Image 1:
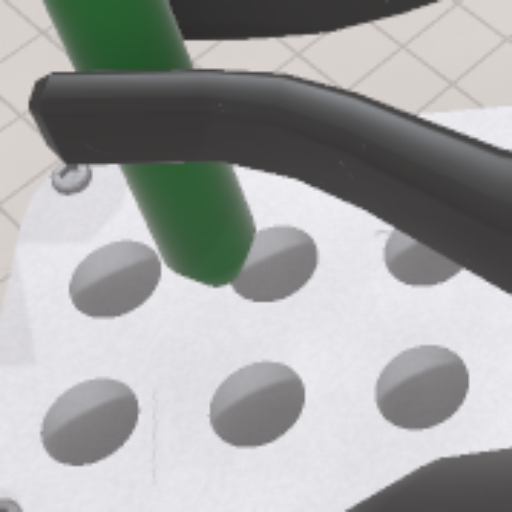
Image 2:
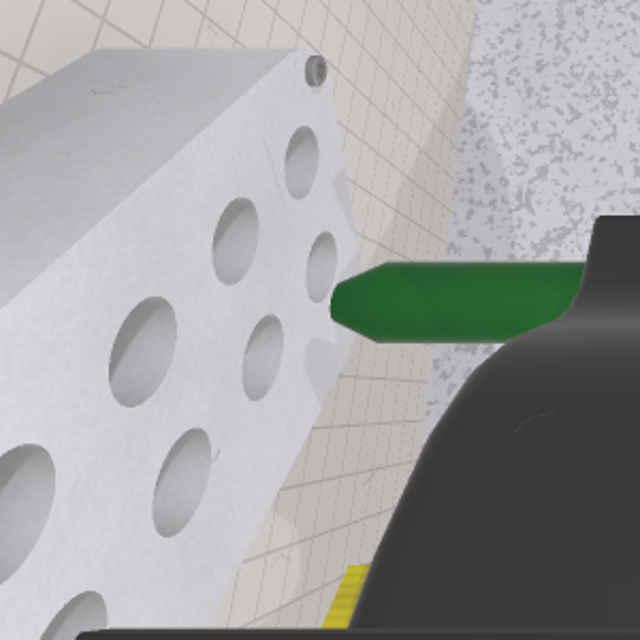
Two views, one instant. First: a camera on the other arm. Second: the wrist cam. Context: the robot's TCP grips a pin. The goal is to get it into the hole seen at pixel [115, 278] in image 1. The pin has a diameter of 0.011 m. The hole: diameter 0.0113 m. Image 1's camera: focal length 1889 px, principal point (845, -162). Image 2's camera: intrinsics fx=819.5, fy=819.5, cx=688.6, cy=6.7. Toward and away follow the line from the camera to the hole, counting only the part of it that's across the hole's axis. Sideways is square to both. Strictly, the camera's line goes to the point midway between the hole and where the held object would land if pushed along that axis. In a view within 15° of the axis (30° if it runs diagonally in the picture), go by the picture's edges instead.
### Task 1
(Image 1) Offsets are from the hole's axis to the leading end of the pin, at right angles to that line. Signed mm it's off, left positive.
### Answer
-11.4 mm

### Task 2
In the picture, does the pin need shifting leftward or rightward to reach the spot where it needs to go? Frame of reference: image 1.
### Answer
It needs shifting leftward.

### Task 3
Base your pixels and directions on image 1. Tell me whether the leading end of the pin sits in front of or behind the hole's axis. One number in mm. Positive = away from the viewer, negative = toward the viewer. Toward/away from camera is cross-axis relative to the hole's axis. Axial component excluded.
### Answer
-13.2

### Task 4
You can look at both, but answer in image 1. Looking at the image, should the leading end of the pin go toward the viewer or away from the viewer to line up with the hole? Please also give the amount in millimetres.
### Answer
13.2 mm away

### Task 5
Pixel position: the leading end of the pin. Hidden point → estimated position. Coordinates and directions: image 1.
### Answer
(220, 267)

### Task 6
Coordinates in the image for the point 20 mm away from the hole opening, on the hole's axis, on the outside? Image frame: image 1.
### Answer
(69, 188)

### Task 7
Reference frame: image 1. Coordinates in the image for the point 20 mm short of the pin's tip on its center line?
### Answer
(180, 172)

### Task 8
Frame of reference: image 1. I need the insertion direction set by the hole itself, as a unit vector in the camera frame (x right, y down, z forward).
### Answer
[0.00, 0.70, 0.71]

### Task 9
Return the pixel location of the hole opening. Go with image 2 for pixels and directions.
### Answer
(322, 266)

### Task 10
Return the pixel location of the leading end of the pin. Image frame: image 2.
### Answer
(338, 301)

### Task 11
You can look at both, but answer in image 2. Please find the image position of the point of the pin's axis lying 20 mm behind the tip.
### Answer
(478, 301)

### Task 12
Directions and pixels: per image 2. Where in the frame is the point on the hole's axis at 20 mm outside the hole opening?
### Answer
(444, 266)

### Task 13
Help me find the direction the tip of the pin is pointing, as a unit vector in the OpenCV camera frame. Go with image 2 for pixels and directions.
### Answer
[-1.00, 0.00, 0.00]

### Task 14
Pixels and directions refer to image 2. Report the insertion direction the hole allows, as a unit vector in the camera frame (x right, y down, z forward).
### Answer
[-1.00, 0.00, 0.00]

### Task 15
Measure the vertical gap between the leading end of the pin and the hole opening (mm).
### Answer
10.1

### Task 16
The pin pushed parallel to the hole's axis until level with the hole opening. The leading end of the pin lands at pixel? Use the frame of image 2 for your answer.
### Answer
(267, 301)

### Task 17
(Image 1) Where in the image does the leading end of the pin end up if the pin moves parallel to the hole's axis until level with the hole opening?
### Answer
(239, 311)

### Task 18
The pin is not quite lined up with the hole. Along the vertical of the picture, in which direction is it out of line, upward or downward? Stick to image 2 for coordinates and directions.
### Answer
Downward

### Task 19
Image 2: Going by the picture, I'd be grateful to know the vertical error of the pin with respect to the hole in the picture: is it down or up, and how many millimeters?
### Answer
Down, 5.1 mm
